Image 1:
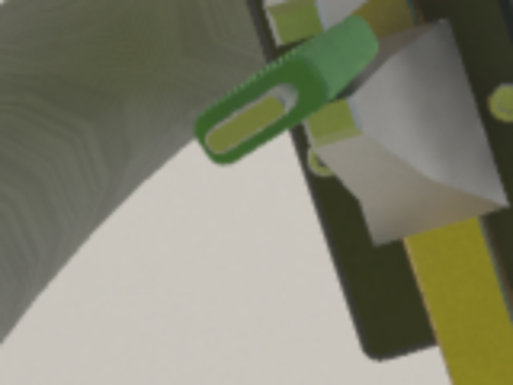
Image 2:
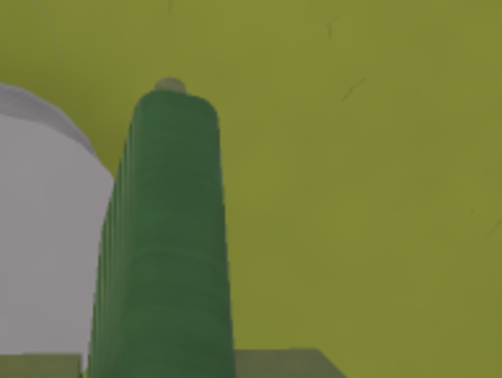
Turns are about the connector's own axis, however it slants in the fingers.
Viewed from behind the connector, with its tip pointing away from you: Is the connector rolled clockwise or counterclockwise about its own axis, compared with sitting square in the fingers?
Clockwise
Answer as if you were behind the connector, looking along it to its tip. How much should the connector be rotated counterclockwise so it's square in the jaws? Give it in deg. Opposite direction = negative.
+15
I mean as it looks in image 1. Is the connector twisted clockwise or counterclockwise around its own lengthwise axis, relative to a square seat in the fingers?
Counterclockwise
